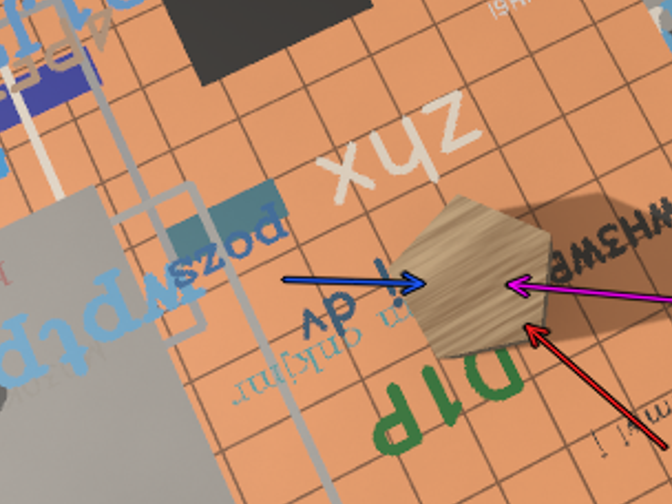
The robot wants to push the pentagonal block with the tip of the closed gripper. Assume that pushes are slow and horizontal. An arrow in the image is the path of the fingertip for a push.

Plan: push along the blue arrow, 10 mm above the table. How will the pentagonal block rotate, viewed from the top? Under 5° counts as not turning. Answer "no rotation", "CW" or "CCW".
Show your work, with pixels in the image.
The push goes from [284, 279] to [421, 283].
In the image, it goes mostly right.
The center of mass is at [481, 283].
The push's line passes through the center of mass.
Pushing right, through the center of mass, slides it with almost no turn.
Answer: no rotation
